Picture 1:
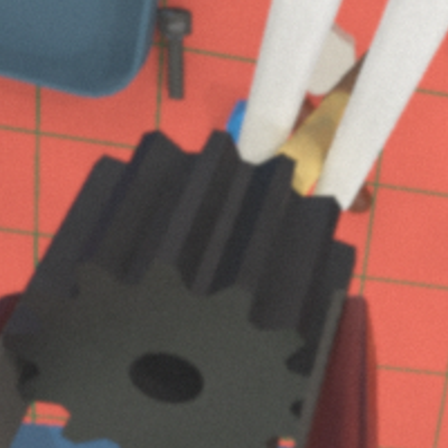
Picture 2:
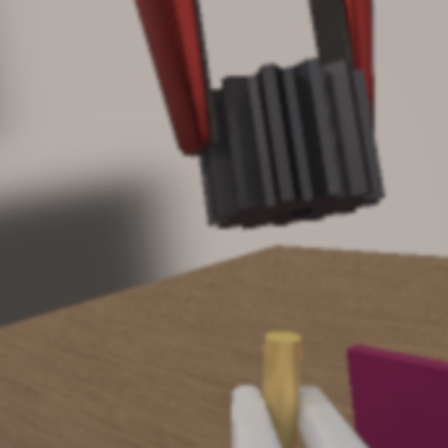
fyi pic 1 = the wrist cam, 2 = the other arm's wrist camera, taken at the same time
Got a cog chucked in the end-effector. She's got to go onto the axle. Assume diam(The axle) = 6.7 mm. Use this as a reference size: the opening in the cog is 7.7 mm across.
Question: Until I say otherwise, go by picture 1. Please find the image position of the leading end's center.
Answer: (220, 241)
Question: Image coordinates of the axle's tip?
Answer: (279, 187)
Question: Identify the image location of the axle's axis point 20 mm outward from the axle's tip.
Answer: (240, 233)
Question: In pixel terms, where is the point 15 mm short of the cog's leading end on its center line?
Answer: (188, 324)
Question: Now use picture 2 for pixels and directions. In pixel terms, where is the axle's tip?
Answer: (283, 336)
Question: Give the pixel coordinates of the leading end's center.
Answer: (294, 213)
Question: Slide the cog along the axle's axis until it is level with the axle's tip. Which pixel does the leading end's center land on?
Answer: (289, 336)
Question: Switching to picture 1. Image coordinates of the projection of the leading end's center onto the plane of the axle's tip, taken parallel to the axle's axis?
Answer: (268, 185)
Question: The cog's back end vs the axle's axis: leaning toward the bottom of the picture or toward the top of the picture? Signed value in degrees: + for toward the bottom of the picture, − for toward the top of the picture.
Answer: +19
